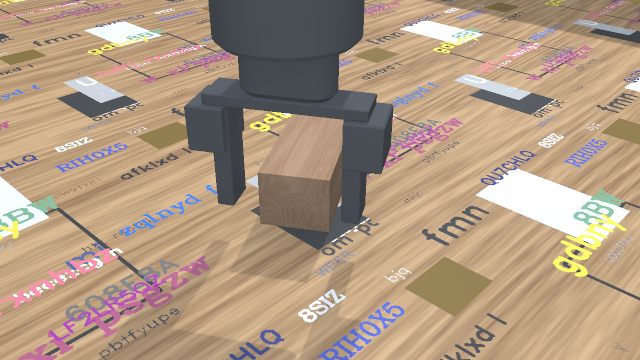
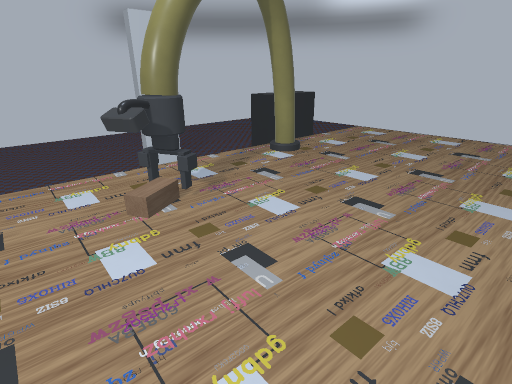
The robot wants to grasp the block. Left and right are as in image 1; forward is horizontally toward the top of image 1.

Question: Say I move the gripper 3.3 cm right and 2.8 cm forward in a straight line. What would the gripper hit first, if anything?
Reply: The block
